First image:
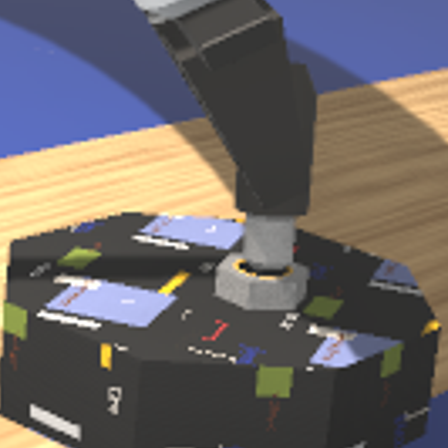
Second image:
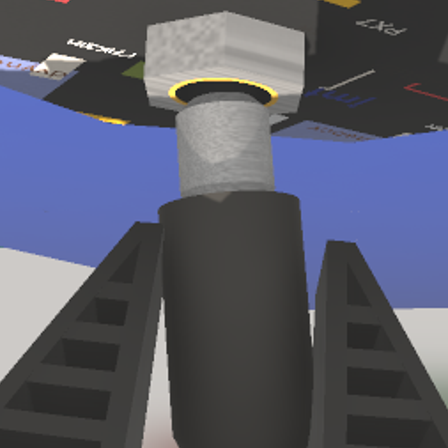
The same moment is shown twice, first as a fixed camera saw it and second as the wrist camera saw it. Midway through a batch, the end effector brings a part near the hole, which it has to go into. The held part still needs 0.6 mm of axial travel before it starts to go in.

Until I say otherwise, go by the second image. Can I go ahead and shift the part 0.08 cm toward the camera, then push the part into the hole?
Not yet. Tilt the part's back end 7° left, pivoting on its tip. Then make that move, and guide it straight in.
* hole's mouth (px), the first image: x=263, y=267
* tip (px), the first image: x=267, y=265
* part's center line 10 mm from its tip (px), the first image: x=270, y=225
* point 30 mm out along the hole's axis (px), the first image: x=276, y=149
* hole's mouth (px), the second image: x=223, y=95
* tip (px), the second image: x=221, y=102
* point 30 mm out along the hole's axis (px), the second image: x=212, y=326
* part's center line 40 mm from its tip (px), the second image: x=244, y=411
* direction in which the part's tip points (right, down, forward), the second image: [-0.07, -0.98, 0.18]
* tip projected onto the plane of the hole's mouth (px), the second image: x=221, y=97
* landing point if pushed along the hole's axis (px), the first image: x=266, y=268
